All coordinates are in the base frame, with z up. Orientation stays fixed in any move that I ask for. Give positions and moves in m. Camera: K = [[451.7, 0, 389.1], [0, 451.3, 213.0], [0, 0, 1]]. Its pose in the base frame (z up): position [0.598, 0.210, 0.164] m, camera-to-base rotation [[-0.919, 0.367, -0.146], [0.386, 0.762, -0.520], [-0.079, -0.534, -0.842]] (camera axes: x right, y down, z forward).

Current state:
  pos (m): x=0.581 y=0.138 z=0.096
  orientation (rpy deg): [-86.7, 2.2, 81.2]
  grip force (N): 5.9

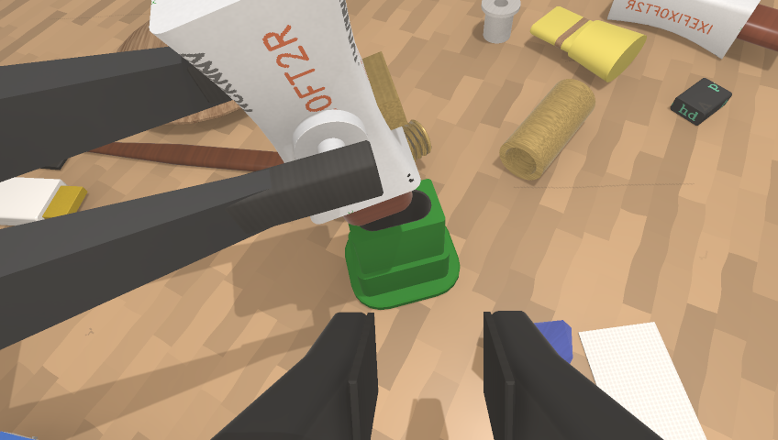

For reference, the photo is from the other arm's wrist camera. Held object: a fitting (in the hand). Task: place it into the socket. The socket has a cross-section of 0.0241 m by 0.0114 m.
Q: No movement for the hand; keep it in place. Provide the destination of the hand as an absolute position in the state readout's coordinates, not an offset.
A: x=0.581 y=0.138 z=0.096
